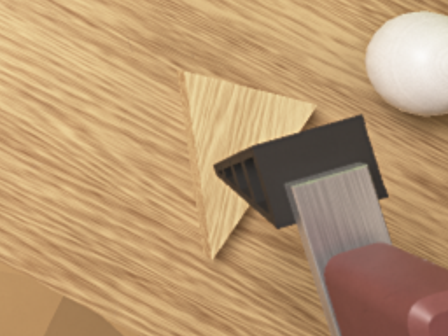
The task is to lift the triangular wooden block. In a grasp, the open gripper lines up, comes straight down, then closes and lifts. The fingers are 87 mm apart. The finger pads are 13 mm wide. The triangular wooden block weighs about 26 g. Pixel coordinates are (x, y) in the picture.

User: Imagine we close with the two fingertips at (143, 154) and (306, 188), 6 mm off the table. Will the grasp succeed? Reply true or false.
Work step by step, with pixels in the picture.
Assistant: Way in: clear.
The fingers overlap it by 7 mm from their tips.
Width at the pads: 40 mm
Once gripped, the pads press on it about 20° from head-on.
Weight: about 26 g
Center of mass: (233, 143), 15 mm horizontally from the middle of where it's gripped
The pads can hold that.
Answer: true
